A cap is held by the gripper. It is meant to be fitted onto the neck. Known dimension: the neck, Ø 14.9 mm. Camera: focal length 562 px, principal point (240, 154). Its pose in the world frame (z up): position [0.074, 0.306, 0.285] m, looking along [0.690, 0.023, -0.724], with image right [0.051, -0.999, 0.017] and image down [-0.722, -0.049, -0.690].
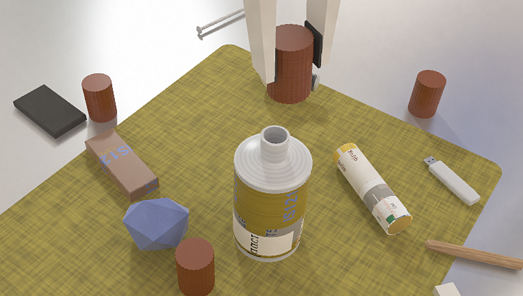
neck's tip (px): (275, 135)
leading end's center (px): (288, 89)
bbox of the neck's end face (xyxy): [260, 124, 290, 145]
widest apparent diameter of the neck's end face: 30 px
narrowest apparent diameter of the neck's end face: 20 px
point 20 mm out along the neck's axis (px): (277, 105)
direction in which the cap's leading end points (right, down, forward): [0.04, 0.69, 0.72]
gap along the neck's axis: 27.3 mm
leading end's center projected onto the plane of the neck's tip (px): (284, 131)

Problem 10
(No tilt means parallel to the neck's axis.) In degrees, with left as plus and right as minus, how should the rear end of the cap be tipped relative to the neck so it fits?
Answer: -4°

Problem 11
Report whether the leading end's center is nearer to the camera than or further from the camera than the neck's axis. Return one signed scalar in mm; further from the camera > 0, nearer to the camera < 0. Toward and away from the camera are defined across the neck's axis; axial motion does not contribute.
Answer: +3.0

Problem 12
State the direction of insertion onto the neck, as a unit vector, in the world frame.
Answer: [0.00, 0.00, -1.00]

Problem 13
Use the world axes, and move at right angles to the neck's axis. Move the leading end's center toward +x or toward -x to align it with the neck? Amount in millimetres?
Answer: -x, 2.7 mm

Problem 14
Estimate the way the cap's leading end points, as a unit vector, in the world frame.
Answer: [0.00, -0.06, -1.00]

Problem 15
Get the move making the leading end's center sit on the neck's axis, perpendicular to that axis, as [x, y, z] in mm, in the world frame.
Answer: [-2.7, 4.7, 0.0]
